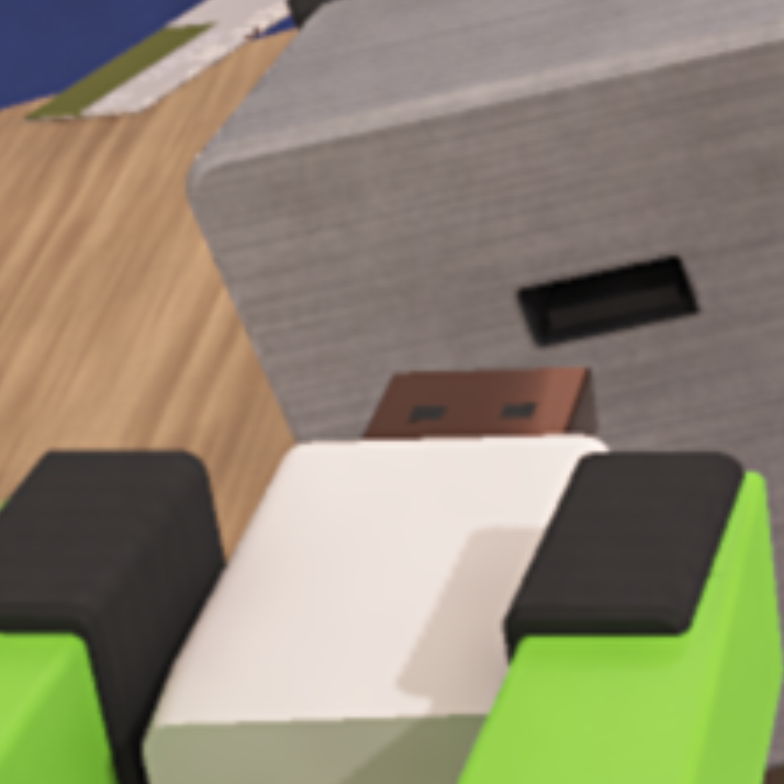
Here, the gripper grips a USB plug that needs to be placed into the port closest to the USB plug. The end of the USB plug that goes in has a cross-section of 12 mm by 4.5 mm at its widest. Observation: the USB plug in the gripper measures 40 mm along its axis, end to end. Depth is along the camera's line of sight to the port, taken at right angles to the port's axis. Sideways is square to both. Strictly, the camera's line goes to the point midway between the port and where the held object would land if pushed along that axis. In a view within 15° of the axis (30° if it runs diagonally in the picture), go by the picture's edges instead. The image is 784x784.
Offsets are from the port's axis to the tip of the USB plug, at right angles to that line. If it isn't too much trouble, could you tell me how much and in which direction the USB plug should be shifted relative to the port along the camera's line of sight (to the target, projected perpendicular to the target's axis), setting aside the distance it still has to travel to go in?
6.6 mm away from the camera
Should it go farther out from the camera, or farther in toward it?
Farther out from the camera, 6.6 mm.
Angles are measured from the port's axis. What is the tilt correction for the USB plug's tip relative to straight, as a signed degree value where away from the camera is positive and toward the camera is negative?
-2°
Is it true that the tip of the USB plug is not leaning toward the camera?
Yes
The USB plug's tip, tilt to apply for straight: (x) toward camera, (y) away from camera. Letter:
x
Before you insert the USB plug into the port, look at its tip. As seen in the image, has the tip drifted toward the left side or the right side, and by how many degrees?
The left side, 2 degrees
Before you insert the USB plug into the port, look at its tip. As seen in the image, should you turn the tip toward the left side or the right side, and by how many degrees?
The right side, 2 degrees
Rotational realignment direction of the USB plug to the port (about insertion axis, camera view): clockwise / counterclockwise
counterclockwise
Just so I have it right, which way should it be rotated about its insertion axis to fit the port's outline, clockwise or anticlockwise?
Anticlockwise
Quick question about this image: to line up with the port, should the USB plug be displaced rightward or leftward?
It should be displaced rightward.
